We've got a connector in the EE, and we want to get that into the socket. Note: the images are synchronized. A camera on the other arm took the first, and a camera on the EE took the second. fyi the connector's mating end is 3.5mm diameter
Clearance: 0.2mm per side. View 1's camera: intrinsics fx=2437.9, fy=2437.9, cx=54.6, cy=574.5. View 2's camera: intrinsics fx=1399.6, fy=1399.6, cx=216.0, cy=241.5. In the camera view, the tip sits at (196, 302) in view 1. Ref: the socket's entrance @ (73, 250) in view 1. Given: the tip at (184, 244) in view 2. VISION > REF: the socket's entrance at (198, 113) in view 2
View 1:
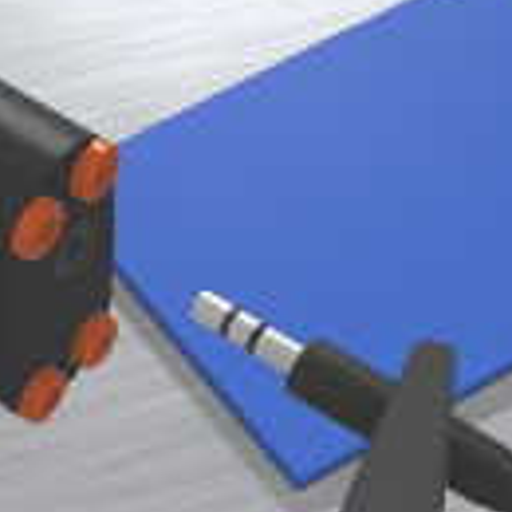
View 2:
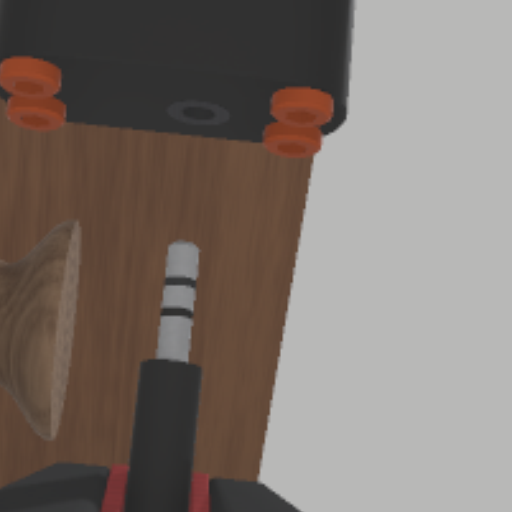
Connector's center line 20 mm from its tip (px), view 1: (350, 393)
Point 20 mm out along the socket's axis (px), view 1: (222, 338)
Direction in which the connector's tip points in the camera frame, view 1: [-0.79, -0.51, 0.33]
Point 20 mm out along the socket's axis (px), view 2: (180, 282)
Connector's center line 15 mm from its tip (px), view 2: (170, 375)
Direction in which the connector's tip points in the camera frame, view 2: [0.09, -0.95, 0.29]
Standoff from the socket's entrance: 15.0 mm
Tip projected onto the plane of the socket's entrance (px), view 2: (197, 120)
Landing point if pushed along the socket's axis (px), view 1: (86, 237)

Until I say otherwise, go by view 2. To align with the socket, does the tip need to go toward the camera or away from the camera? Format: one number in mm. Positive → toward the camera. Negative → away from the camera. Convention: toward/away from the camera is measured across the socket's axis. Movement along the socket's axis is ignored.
2.3
